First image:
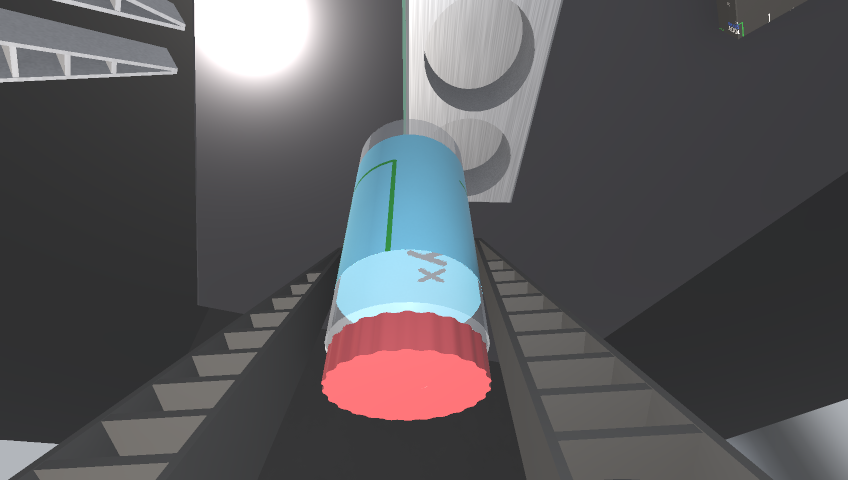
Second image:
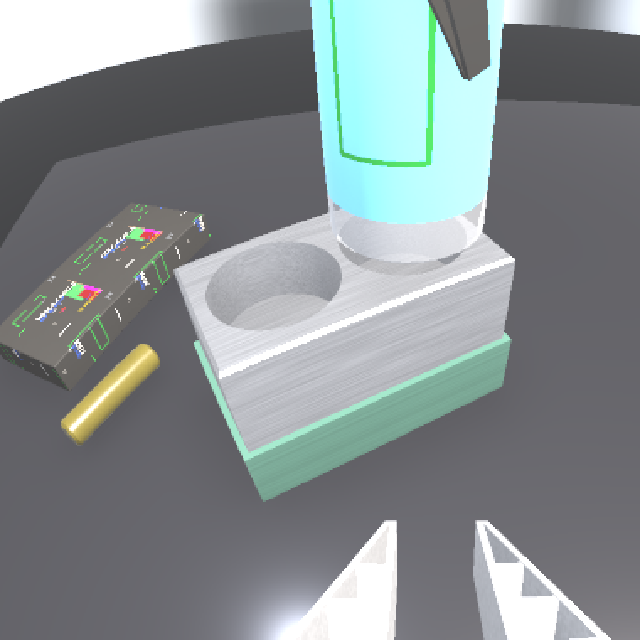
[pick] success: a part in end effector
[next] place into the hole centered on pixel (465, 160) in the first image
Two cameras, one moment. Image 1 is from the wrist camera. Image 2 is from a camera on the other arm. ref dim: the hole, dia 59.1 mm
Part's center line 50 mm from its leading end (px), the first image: (410, 225)
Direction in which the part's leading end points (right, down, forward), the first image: [-0.04, -0.72, 0.69]
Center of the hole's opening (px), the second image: (402, 235)
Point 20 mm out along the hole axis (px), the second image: (402, 198)
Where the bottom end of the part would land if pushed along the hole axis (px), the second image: (407, 291)
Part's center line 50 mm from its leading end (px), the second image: (407, 93)
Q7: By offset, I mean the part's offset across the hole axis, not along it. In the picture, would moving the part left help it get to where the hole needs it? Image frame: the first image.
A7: No
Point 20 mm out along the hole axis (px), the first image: (468, 178)
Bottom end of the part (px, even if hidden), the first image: (411, 164)
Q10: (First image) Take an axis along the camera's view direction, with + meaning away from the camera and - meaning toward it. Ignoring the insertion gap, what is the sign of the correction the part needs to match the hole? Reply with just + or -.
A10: +
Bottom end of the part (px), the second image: (407, 221)
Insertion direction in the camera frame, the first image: [-0.04, -0.72, 0.69]
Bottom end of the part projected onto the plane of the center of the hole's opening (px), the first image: (412, 134)
